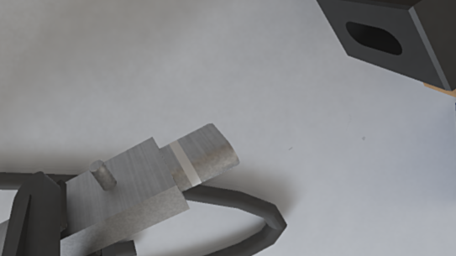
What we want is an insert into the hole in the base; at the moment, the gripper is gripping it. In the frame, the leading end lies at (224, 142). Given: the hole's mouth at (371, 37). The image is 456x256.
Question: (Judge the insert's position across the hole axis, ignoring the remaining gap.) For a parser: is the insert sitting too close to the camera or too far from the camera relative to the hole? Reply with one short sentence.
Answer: It is too close to the camera.
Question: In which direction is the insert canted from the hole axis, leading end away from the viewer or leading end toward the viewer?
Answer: away
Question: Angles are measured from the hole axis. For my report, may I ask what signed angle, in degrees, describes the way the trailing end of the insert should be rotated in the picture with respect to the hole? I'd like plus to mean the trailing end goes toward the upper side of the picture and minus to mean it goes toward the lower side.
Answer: -8.1°
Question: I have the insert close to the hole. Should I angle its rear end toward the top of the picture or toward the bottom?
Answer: Bottom
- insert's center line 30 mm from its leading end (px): (91, 208)
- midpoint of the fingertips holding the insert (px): (64, 204)
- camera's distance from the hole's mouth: 8.3 cm
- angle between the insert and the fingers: 88.9°
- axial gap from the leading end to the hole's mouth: 29.2 mm
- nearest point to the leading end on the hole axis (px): (222, 138)
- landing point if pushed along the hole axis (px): (384, 35)
